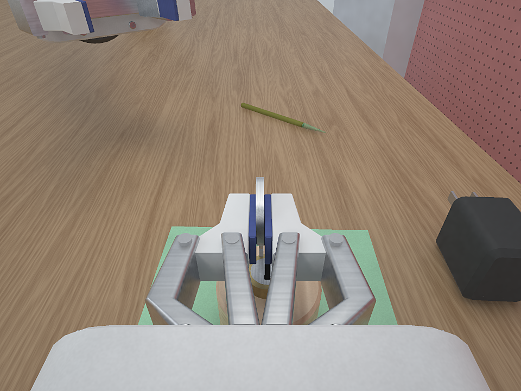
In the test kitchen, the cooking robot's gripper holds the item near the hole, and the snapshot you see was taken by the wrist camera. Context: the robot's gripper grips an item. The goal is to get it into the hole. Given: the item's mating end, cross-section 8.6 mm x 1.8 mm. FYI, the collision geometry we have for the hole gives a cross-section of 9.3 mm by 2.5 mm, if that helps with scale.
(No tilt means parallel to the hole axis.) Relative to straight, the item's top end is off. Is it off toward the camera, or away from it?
toward

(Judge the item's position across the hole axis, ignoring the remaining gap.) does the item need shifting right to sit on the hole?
yes

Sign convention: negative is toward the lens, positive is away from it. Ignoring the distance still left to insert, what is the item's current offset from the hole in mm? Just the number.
8.8

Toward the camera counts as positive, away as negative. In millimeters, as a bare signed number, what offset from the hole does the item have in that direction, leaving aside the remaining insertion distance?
-8.8

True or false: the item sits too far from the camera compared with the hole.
True
